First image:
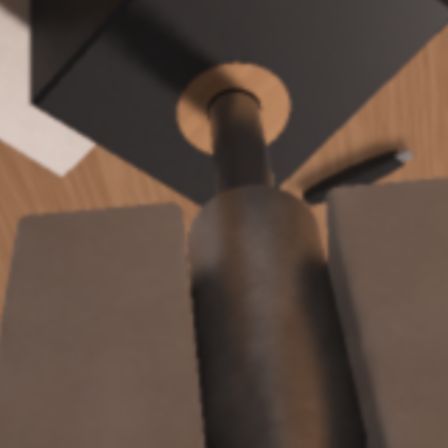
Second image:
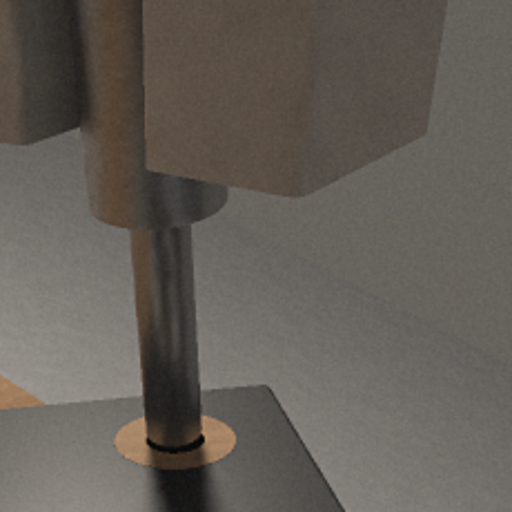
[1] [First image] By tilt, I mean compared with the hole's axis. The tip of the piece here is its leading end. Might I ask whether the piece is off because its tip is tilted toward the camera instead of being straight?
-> No

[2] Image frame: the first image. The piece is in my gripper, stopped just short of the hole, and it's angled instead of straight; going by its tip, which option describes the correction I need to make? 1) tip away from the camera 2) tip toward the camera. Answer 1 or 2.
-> 2

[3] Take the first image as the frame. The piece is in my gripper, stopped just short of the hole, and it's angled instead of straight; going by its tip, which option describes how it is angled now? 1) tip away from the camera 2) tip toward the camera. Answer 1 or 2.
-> 1
